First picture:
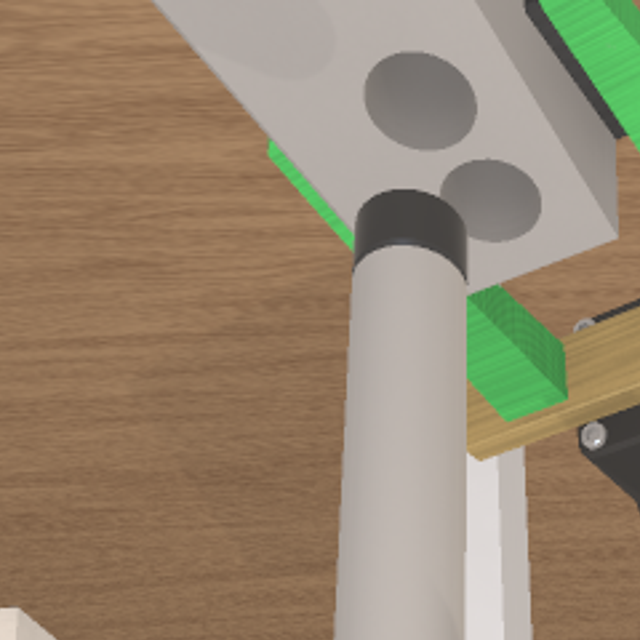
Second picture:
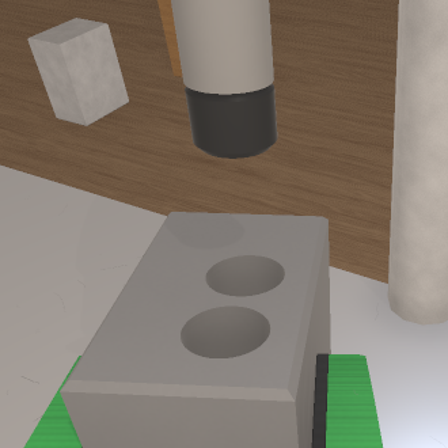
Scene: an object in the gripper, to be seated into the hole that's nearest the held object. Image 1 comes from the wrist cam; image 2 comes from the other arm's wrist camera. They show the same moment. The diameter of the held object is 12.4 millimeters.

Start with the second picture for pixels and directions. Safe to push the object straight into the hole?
No. Move the object 1.0 mm left and 1.2 mm closer to the camera. Then guide it straight in.
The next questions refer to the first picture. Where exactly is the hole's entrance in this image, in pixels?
[420, 103]
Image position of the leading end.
[411, 227]
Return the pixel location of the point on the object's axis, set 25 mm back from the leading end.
[406, 408]
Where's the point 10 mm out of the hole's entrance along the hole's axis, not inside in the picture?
[417, 164]
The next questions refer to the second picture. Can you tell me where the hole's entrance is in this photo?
[245, 274]
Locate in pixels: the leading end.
[236, 144]
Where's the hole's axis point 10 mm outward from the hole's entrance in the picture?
[238, 219]
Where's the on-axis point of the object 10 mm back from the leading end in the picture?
[228, 71]
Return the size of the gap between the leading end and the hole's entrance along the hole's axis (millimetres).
21.3
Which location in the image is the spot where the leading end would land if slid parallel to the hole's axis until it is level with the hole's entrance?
[250, 270]
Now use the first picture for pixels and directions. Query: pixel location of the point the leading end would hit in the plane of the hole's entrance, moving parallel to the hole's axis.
[418, 91]
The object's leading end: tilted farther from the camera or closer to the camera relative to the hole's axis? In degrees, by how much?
0.4° closer
